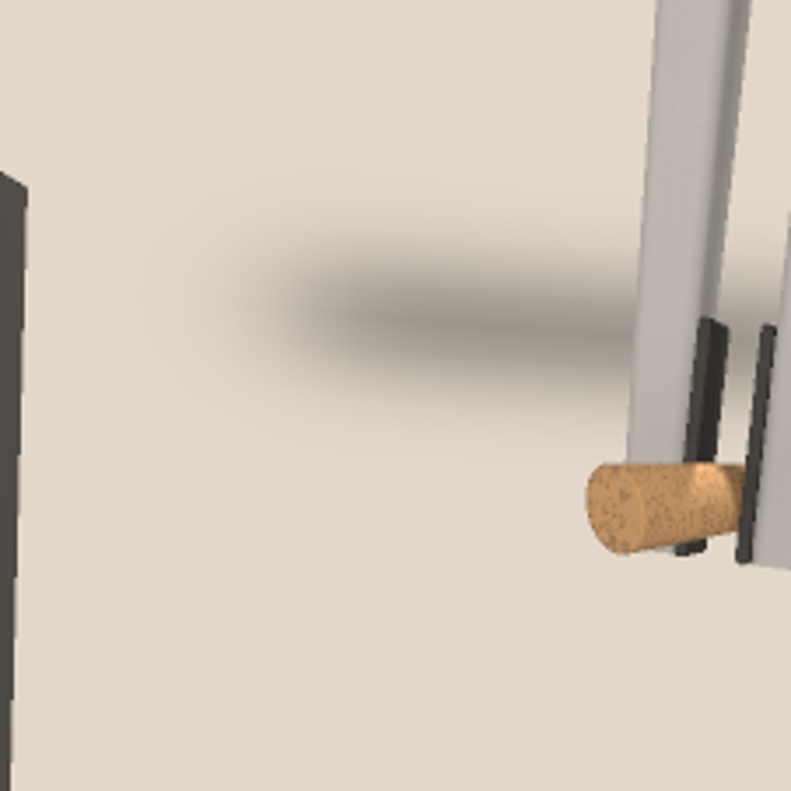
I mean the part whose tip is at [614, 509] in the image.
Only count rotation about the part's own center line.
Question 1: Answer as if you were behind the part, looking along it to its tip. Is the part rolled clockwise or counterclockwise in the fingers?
clockwise

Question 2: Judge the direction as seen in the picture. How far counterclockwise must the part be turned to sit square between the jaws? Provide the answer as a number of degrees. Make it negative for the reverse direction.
-20

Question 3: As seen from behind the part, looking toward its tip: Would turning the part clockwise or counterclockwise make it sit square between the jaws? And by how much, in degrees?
counterclockwise, 20°
